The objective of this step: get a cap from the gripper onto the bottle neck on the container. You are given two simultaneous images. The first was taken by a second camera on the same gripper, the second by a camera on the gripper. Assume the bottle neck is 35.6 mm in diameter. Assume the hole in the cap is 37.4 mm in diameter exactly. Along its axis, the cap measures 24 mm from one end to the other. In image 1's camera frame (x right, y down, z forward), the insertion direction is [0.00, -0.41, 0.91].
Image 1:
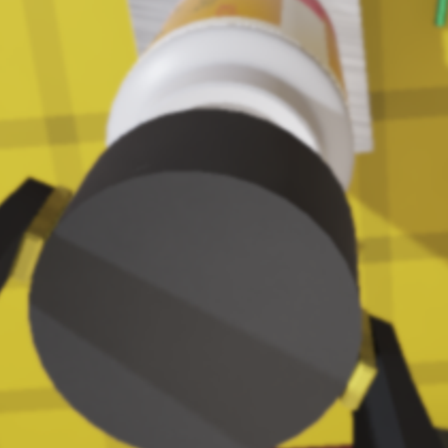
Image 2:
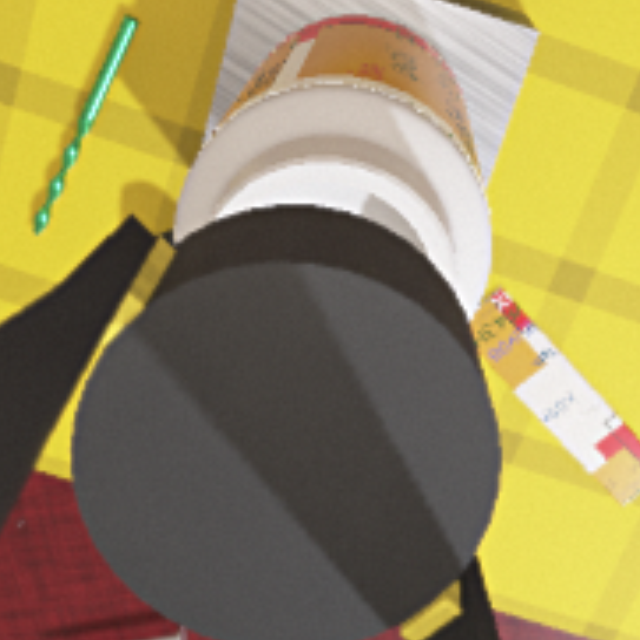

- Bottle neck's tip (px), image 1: [224, 185]
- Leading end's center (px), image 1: [214, 244]
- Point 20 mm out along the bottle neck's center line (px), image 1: [214, 228]
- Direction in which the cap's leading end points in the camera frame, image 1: [0.02, -0.46, 0.89]
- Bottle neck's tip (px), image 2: [325, 289]
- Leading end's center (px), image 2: [297, 381]
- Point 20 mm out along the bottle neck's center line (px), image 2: [314, 342]
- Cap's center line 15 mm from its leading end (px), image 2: [292, 434]
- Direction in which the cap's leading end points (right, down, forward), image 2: [-0.04, -0.38, 0.92]
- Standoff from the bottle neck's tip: 30 mm
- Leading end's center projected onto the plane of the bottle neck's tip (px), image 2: [316, 295]
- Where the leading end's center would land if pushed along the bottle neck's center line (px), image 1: [228, 177]

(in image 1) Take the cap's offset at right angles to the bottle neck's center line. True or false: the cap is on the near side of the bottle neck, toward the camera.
True

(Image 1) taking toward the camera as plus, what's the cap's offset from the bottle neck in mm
+2 mm

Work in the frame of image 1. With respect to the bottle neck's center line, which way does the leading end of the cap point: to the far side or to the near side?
Near side
